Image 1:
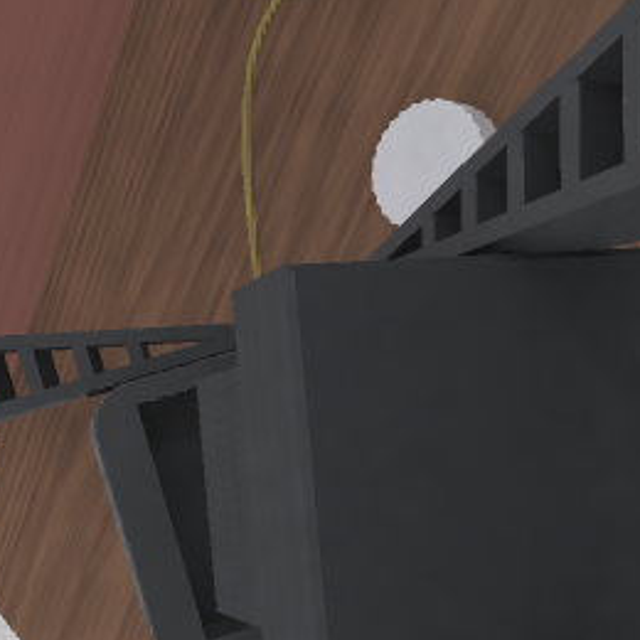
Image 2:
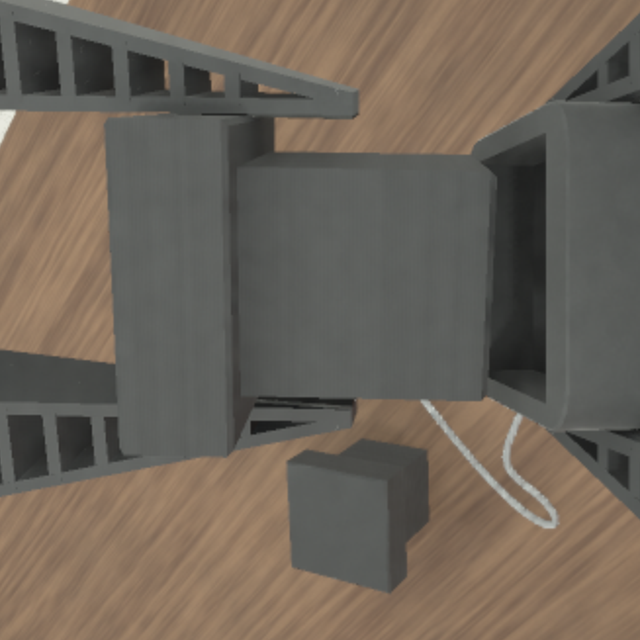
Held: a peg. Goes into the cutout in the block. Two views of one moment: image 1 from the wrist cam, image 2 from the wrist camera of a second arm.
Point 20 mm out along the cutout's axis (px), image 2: [403, 267]

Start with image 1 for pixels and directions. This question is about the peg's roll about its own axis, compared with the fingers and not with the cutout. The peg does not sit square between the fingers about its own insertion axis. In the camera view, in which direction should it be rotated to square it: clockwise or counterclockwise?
Clockwise
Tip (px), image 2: [481, 266]
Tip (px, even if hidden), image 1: [311, 484]
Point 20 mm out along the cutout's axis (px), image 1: [315, 492]

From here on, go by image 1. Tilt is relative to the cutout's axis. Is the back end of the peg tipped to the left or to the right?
right

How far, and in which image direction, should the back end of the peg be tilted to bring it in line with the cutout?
10° to the left
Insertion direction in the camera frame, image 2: [0.99, 0.00, 0.15]
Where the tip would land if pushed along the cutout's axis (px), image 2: [499, 266]

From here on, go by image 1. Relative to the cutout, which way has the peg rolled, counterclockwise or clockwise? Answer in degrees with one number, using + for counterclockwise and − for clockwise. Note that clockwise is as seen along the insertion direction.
-11

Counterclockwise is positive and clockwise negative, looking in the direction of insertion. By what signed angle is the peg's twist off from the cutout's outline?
-11°
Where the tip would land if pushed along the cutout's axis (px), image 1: [306, 484]

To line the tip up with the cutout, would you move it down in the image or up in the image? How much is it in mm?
0.7 mm down

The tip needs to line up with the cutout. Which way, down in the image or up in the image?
Down
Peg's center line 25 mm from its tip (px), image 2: [354, 263]

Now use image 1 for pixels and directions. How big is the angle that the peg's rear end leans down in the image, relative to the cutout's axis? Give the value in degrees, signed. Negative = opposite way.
-2
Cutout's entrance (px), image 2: [504, 267]
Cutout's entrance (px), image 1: [289, 487]
